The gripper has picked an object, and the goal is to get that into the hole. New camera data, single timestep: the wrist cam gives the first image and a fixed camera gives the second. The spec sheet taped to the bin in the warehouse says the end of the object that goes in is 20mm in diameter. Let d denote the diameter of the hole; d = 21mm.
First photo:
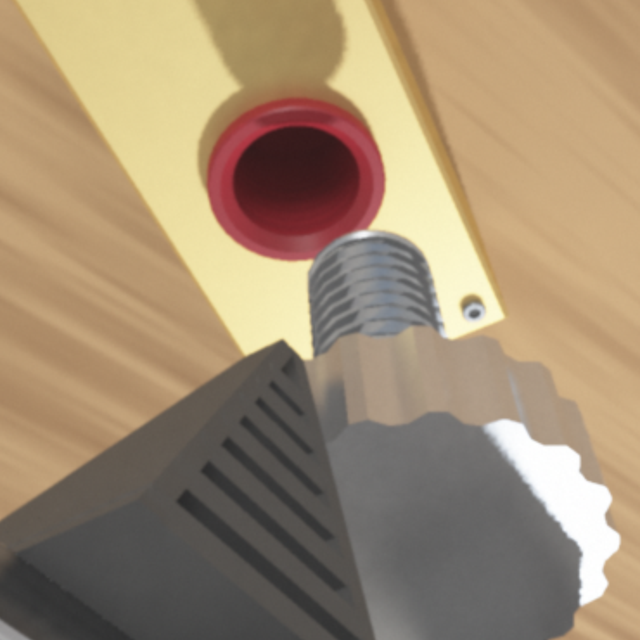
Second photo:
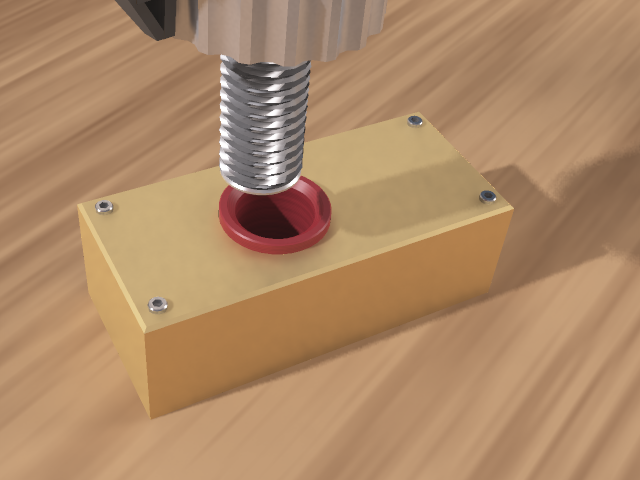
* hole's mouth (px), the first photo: (297, 188)
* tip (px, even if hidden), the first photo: (369, 280)
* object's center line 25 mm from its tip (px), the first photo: (385, 384)
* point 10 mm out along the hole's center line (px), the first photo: (302, 221)
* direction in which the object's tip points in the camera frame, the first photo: [-0.11, -0.60, 0.79]
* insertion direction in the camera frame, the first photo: [-0.14, -0.60, 0.79]
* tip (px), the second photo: (260, 170)
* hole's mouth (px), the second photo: (275, 205)
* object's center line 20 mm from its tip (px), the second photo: (264, 99)
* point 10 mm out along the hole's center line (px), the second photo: (277, 175)
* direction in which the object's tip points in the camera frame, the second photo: [-0.08, 0.74, 0.67]
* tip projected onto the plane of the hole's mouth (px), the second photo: (257, 230)
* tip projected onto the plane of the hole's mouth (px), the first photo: (355, 213)

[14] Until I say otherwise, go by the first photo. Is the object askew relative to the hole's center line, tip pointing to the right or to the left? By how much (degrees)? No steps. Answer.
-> 2 deg right

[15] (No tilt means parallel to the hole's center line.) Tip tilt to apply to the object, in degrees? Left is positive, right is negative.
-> +2°

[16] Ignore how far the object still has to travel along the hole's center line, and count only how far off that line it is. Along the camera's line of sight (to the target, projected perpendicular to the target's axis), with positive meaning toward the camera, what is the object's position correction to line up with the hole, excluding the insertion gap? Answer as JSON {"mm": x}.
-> {"mm": 6.4}

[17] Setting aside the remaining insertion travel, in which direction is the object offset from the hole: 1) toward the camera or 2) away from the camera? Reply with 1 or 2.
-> 2

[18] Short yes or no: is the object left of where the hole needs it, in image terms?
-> No

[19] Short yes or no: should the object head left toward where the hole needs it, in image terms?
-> Yes
